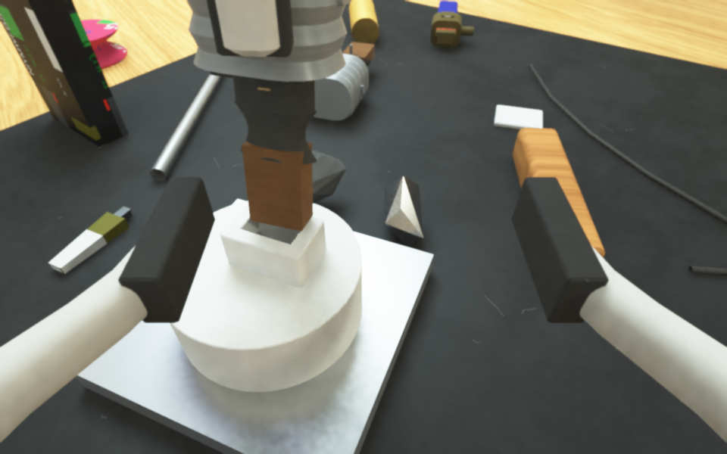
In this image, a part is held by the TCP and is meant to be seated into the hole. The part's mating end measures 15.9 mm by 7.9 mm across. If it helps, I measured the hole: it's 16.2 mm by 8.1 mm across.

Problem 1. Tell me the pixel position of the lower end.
(282, 219)

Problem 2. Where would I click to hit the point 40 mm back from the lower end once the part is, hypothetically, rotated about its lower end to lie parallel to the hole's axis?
(258, 87)

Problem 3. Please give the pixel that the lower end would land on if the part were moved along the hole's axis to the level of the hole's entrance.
(282, 221)

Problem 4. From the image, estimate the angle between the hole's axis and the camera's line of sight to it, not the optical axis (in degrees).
48°

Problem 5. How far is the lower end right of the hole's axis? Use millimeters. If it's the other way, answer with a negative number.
+3.0

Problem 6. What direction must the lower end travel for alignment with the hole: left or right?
Left

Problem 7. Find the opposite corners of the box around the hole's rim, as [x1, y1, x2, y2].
[240, 210, 304, 243]

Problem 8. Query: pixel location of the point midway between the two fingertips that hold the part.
(270, 14)

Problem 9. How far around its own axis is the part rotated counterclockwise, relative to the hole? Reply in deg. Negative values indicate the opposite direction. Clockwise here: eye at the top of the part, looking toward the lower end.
+6

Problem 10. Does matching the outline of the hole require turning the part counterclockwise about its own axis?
No

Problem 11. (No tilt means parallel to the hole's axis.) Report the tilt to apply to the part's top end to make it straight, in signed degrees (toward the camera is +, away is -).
+8°

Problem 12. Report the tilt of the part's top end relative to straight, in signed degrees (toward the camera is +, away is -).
-8°

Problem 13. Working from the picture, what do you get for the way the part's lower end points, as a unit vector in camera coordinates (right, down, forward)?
[-0.05, 0.83, 0.56]

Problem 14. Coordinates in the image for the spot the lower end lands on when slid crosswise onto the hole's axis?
(272, 224)

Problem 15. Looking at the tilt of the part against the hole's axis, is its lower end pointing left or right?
Left

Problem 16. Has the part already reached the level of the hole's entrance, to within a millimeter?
Yes

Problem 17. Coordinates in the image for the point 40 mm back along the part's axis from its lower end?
(273, 77)

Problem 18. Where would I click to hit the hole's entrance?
(272, 226)

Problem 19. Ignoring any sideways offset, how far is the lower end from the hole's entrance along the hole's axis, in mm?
0.8 mm

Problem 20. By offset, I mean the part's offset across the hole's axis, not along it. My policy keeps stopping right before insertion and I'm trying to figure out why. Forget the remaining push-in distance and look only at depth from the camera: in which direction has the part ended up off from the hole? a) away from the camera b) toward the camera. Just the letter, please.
a
